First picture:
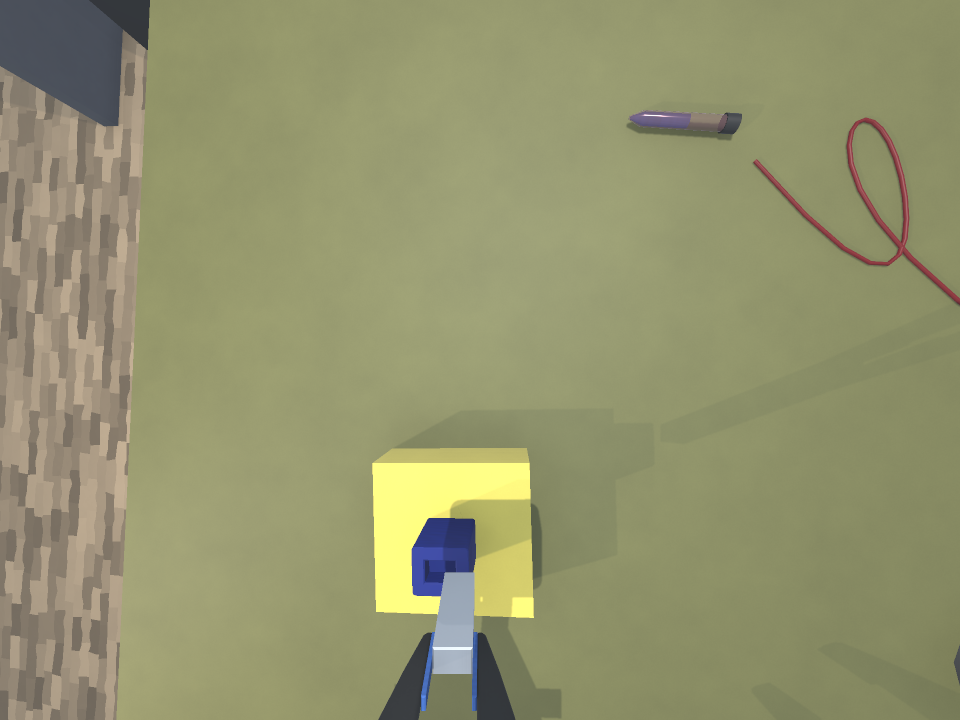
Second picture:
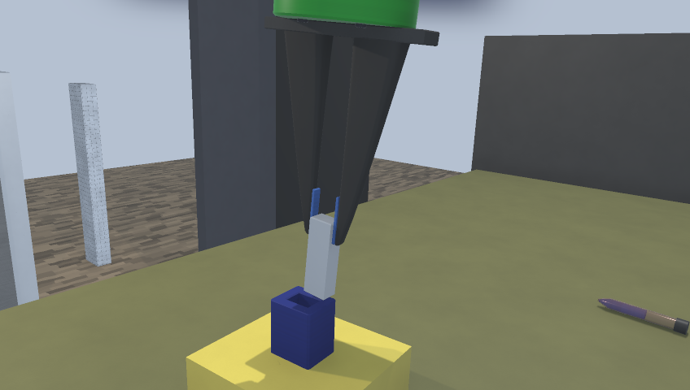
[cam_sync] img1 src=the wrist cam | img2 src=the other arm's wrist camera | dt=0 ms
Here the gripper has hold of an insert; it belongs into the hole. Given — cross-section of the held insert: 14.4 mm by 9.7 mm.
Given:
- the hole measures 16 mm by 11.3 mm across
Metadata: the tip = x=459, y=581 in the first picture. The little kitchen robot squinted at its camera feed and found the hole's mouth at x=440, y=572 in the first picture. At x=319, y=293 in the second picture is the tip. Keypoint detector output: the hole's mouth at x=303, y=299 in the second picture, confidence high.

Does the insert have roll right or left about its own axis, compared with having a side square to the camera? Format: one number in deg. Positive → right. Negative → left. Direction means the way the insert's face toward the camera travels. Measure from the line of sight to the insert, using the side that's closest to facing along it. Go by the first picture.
-5.2
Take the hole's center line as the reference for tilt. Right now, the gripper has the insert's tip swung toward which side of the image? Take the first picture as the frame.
Left
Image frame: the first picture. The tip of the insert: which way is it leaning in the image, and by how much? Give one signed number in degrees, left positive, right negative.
4.9°
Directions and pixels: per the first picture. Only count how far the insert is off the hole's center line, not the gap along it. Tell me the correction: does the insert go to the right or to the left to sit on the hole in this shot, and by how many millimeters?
To the left, 10.6 millimeters
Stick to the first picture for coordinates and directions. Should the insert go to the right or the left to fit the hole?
It should go to the left.
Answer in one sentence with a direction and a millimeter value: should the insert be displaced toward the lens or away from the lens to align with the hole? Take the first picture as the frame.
It should be displaced 3.5 mm away from the lens.
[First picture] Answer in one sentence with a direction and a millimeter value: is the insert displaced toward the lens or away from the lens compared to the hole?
It is displaced 3.5 mm toward the lens.
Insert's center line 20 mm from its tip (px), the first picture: x=457, y=611
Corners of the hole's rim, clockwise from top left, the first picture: x=424, y=561, x=455, y=561, x=455, y=584, x=424, y=583
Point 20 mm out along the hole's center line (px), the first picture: x=431, y=599
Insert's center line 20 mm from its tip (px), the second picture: x=322, y=260
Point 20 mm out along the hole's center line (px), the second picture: x=303, y=266
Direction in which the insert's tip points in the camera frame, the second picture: [-0.10, 0.95, 0.30]
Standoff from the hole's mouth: 7.1 mm
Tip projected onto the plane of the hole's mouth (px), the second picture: x=318, y=304
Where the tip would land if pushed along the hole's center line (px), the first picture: x=461, y=572
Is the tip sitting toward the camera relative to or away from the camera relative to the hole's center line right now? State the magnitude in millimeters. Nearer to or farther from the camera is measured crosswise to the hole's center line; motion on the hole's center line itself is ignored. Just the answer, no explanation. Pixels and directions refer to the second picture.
6.8 mm toward
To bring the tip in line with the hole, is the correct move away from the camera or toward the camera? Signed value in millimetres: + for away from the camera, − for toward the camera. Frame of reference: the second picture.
6.8
